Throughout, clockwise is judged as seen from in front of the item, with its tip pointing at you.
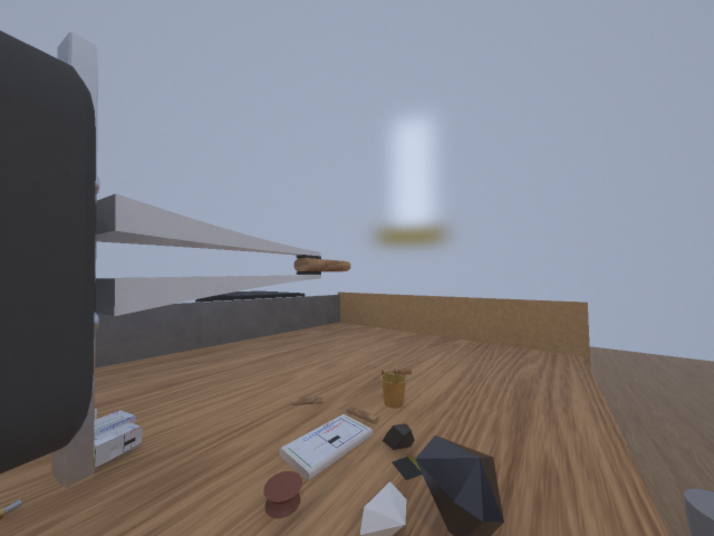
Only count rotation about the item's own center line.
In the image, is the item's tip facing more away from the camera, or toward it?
away
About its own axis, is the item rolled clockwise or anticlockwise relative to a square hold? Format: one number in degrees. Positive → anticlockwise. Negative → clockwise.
-5
